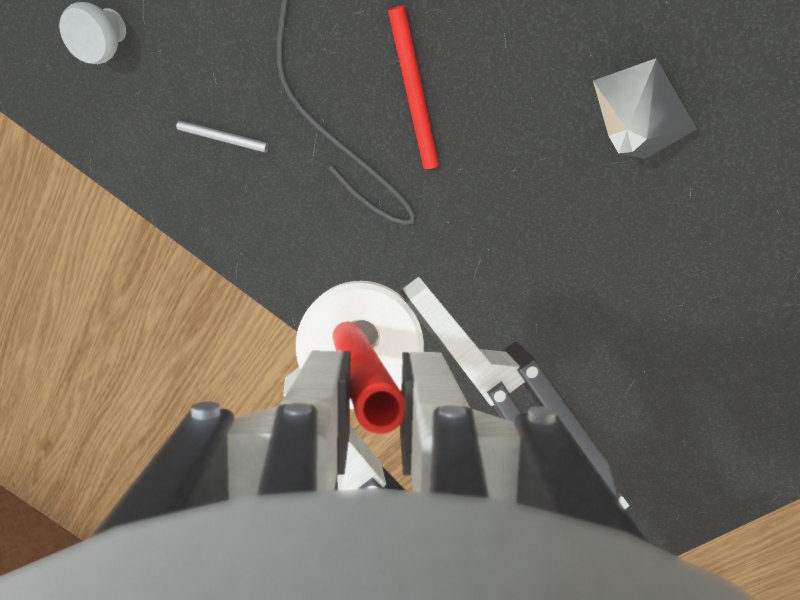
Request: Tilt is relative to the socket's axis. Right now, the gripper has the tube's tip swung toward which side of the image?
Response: Left
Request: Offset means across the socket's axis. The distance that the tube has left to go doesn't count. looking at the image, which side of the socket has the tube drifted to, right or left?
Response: left
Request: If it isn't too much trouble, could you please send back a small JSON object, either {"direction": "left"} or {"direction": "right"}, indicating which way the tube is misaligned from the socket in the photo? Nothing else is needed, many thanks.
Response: {"direction": "left"}
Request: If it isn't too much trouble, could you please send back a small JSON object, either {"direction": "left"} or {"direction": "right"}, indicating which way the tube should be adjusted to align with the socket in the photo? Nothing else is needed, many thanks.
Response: {"direction": "right"}
